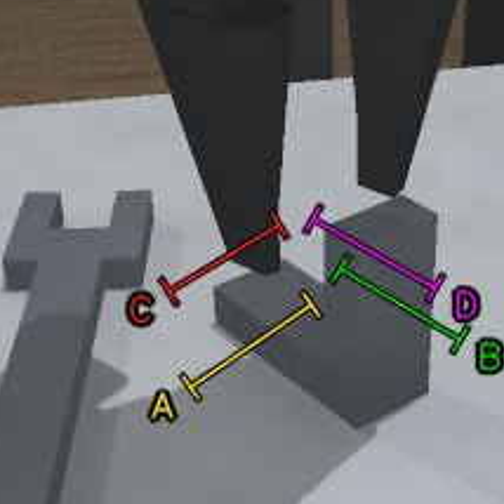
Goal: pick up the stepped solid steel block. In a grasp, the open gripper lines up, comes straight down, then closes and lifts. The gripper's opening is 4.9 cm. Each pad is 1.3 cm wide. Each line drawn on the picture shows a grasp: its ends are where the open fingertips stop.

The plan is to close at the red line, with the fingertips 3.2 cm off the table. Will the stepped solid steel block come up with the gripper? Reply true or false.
false
